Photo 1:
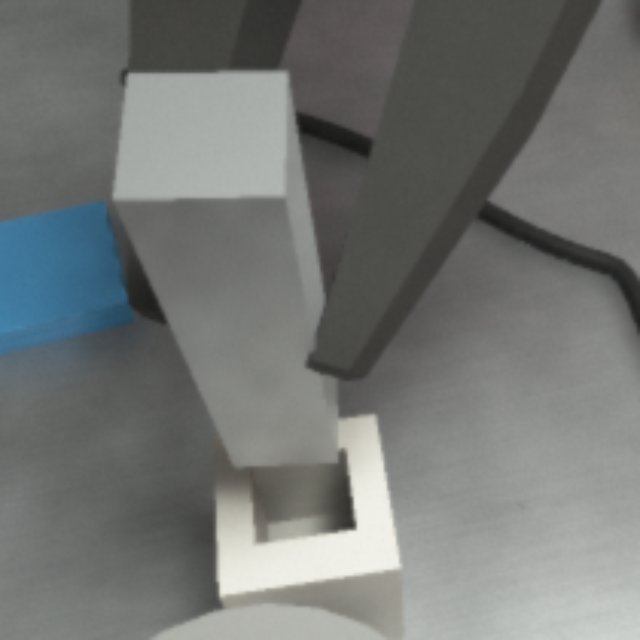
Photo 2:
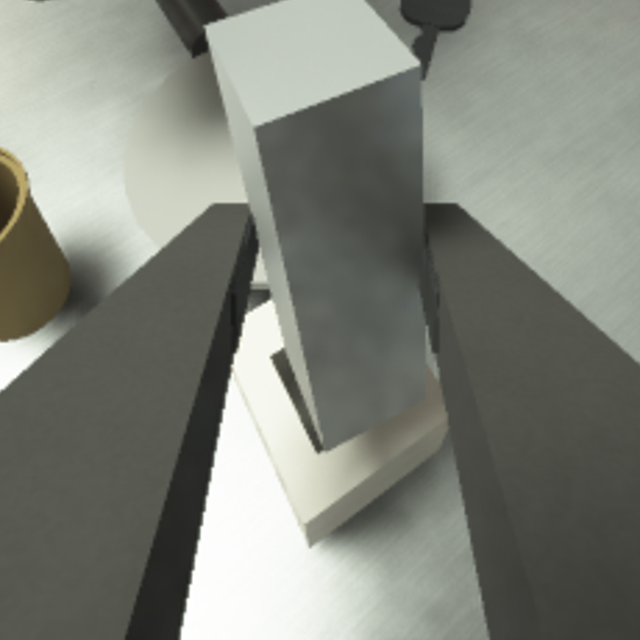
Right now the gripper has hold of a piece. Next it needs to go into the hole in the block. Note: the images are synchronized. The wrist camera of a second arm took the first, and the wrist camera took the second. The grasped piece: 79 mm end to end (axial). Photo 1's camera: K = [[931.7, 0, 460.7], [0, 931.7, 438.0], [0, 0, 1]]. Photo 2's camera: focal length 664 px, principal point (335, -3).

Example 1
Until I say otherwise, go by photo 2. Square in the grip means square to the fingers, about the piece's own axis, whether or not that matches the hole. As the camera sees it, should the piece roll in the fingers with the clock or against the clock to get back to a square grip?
with the clock

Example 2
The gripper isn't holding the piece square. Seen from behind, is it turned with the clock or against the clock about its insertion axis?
It's turned against the clock.
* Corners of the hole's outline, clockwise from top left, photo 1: (249, 461), (345, 448), (357, 529), (254, 544)
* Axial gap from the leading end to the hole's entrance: 18.7 mm
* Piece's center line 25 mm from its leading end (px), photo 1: (268, 355)
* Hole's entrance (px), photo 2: (335, 374)
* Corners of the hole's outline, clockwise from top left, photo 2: (268, 356), (351, 304), (404, 393), (317, 455)

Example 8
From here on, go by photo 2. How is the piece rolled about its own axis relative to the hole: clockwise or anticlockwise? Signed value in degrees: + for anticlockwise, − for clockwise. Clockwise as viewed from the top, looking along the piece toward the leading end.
-7

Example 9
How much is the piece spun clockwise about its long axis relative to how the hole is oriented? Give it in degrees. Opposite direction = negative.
7

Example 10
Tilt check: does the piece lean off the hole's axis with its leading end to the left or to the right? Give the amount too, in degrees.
5° right

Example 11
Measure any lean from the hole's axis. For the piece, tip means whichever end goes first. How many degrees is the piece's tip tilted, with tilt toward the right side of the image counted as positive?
5°

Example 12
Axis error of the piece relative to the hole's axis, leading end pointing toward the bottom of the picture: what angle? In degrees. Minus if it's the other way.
10

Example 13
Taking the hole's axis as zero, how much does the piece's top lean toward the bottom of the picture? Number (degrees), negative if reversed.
-10

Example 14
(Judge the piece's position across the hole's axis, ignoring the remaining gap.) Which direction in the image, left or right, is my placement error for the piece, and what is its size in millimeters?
Right, 3.2 mm

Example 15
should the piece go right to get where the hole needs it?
no
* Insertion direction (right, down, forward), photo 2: [0.00, 0.71, 0.70]
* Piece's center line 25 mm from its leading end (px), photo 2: (342, 297)
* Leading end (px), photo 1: (287, 419)
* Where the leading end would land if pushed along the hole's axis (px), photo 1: (298, 471)
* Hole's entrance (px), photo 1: (302, 494)
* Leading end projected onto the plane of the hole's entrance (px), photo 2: (351, 401)
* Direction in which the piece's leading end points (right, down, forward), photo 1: [-0.04, 0.42, 0.91]

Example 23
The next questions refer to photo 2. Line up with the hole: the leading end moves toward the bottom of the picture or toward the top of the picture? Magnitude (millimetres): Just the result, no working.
4.9 mm up

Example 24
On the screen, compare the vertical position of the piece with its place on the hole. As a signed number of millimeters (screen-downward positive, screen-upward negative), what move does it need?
-4.9 mm
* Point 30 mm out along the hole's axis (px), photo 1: (282, 407)
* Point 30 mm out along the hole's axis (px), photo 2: (335, 322)

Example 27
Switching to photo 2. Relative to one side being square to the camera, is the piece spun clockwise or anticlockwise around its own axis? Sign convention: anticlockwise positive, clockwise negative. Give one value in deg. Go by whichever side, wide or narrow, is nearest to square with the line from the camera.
17
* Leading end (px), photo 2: (352, 372)
